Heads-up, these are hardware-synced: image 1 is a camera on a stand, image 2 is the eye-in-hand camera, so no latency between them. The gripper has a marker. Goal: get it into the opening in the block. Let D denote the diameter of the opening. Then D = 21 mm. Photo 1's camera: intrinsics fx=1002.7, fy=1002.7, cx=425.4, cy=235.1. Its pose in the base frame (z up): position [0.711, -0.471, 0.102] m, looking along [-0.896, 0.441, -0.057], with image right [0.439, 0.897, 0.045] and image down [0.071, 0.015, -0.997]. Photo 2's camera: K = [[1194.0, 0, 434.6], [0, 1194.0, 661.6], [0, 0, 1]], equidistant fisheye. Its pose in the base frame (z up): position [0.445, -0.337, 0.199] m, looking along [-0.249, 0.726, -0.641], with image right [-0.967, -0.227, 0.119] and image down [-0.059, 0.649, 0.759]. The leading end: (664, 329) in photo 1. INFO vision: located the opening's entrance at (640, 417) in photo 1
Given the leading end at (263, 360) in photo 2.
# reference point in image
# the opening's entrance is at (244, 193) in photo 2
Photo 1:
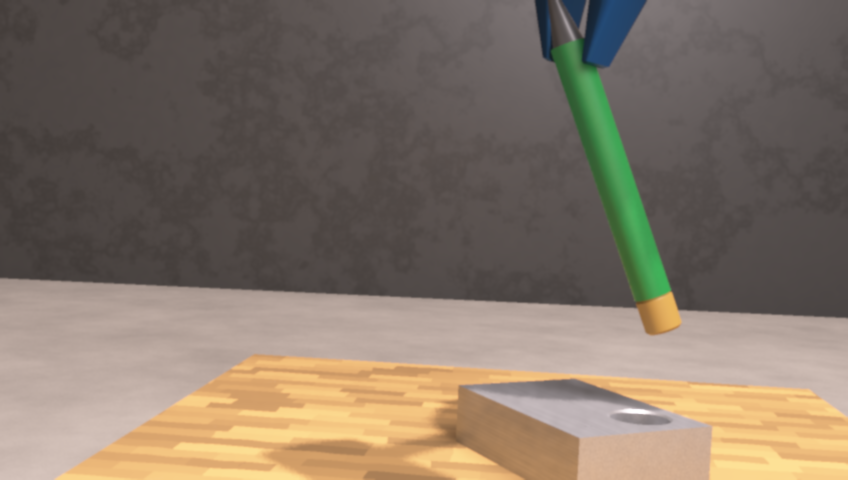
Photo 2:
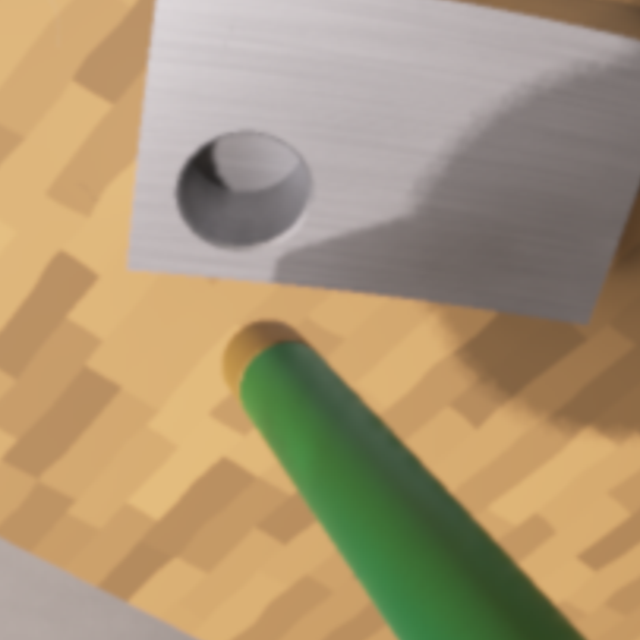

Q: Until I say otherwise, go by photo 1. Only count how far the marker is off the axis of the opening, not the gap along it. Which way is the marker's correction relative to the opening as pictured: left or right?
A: Left

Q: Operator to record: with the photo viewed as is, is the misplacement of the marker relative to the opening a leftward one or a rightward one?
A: Rightward

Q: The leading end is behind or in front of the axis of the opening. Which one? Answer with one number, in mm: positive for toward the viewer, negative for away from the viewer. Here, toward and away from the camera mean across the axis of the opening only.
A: -11.6

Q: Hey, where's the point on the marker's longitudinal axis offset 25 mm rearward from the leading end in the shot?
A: (642, 264)

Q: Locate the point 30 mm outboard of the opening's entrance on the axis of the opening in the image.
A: (645, 332)

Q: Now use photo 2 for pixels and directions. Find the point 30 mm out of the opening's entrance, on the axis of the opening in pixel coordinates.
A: (243, 287)

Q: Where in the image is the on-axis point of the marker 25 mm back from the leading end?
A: (308, 416)

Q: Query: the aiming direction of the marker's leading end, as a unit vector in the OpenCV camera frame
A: [-0.36, -0.51, 0.78]

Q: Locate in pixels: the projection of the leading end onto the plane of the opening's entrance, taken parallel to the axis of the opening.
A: (262, 260)

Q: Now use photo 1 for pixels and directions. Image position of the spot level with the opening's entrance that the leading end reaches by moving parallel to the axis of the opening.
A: (659, 411)

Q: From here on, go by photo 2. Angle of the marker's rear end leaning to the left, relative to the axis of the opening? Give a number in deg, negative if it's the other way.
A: -13

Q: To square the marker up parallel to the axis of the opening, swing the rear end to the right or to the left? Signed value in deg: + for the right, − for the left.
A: -13
